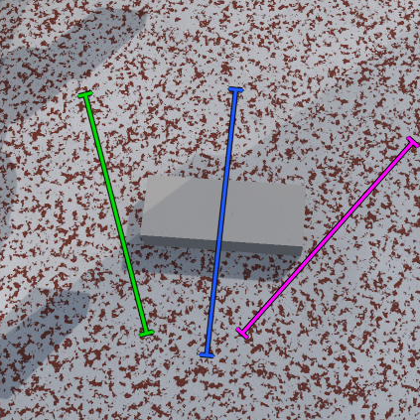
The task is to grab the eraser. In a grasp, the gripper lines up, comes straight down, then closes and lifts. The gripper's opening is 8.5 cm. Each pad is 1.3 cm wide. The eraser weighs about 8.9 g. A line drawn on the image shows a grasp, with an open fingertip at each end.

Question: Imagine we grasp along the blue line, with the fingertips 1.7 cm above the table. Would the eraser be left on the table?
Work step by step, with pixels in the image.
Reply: Open fingertips: (206, 355) and (235, 89)
Way in: clear.
Between the pads: nothing. They close 0.6 cm short of it.
Answer: Yes.
